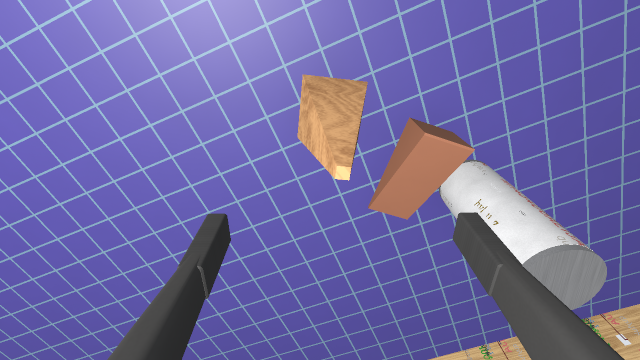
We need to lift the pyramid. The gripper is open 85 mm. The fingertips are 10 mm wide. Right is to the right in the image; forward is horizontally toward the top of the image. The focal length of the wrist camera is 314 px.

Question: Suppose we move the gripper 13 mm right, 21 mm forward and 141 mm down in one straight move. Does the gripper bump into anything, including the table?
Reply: No.

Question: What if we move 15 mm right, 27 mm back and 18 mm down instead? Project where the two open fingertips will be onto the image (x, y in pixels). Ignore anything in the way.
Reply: (277, 252) and (459, 251)

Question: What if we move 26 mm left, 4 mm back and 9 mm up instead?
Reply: (150, 250) and (389, 248)
